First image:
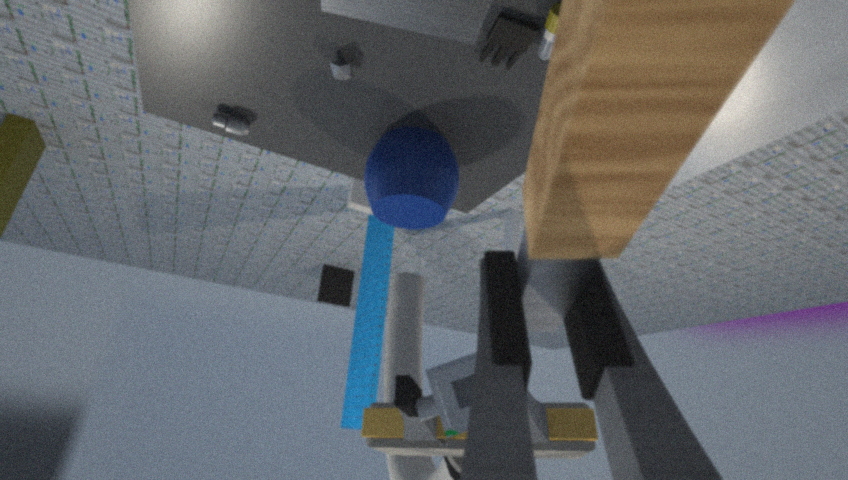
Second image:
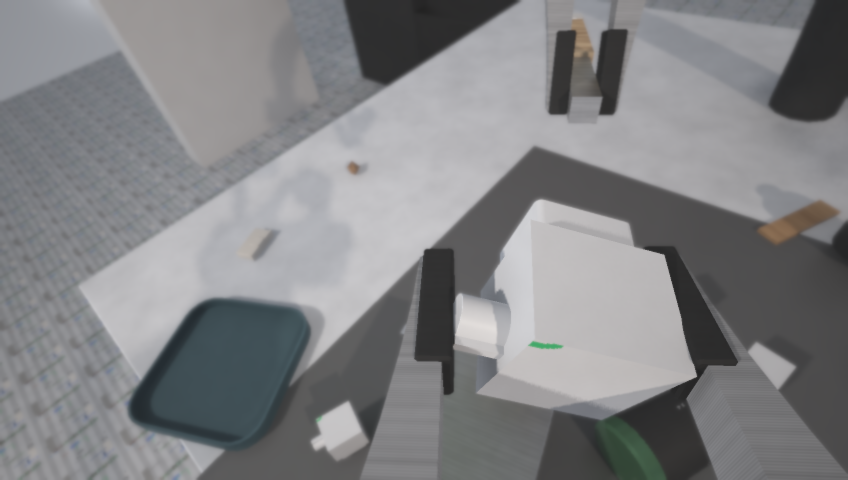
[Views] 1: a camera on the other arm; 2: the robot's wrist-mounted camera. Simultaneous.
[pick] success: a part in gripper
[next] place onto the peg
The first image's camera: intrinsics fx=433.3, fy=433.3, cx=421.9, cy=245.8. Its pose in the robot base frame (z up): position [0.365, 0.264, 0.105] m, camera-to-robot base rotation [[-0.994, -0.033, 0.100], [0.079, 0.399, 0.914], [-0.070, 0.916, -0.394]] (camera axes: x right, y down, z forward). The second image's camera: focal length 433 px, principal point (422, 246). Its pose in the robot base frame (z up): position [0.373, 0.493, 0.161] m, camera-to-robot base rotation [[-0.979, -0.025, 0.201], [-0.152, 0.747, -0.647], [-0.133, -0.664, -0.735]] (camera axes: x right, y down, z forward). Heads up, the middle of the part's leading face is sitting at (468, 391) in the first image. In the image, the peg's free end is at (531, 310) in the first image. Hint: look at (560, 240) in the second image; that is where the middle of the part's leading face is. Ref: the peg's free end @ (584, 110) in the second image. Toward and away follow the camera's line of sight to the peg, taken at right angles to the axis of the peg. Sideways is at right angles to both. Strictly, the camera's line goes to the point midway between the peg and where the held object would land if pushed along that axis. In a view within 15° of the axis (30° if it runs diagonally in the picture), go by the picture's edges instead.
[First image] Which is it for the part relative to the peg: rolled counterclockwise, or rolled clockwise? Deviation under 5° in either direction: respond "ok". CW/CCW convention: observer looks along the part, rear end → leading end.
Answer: Clockwise

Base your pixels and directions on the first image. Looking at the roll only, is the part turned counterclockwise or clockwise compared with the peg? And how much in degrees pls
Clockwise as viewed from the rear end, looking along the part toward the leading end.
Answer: Clockwise, 19°

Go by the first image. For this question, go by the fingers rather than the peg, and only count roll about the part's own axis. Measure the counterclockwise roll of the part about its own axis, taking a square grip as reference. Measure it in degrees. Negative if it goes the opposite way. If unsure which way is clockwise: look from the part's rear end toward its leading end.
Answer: -18

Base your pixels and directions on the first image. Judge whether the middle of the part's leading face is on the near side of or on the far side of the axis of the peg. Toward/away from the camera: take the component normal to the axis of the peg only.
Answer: Near side

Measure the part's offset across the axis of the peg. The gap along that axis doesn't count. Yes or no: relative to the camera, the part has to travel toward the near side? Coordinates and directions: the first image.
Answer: No

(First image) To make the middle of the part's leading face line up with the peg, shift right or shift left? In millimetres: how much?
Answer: Right, 11 mm

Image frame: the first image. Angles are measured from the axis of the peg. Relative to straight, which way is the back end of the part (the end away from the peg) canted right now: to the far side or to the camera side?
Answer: Far side

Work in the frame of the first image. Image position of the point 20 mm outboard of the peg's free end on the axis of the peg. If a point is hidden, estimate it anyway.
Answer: (519, 338)

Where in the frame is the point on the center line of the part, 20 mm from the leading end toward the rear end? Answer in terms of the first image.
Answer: (468, 392)

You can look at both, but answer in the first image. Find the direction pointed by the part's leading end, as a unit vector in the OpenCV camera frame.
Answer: [-0.10, -0.35, -0.93]

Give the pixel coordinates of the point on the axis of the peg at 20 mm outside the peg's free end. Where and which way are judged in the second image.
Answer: (591, 140)

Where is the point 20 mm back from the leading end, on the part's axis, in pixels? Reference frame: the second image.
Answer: (567, 323)

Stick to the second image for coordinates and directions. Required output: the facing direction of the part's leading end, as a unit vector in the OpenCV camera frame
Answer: [0.12, -0.79, 0.61]

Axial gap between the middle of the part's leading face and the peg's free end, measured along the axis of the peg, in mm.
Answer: 70 mm

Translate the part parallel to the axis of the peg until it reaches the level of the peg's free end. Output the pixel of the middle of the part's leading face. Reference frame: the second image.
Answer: (546, 99)

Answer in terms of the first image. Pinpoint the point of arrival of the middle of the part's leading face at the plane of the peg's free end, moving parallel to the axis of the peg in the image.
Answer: (474, 327)

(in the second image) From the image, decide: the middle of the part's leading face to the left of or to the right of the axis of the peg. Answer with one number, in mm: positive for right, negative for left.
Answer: -11
